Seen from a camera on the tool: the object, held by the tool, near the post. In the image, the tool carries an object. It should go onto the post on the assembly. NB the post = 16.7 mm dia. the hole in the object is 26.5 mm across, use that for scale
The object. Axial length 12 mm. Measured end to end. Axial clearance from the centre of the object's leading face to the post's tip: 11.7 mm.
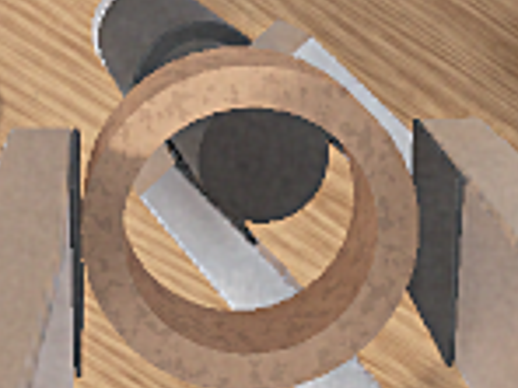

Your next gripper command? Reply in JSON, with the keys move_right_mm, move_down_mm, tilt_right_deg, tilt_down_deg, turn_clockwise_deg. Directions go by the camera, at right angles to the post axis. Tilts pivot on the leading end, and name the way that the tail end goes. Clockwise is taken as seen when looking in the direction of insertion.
{"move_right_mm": 5.9, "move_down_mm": -1.4, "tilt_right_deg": 6, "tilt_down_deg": 0, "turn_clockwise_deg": 0}
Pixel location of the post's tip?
(263, 158)
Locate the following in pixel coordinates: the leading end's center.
(237, 198)
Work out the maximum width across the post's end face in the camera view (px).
134 px
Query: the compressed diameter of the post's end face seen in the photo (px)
127 px
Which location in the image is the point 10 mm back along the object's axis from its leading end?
(248, 226)
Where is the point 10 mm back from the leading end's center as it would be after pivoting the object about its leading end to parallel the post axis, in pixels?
(257, 226)
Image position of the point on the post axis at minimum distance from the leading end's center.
(288, 184)
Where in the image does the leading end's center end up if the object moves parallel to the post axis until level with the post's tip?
(217, 171)
